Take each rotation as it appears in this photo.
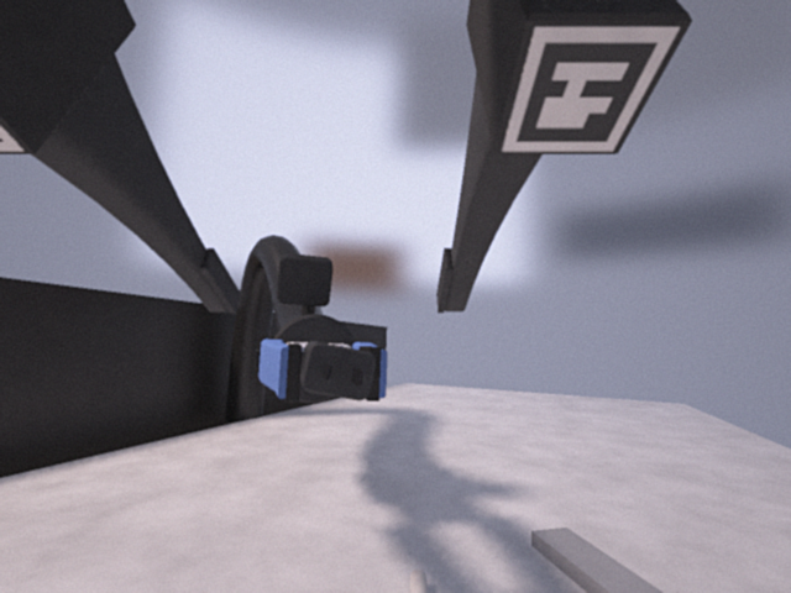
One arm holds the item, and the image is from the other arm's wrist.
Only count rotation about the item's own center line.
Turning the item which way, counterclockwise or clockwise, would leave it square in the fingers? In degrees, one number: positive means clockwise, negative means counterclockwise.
-9.5
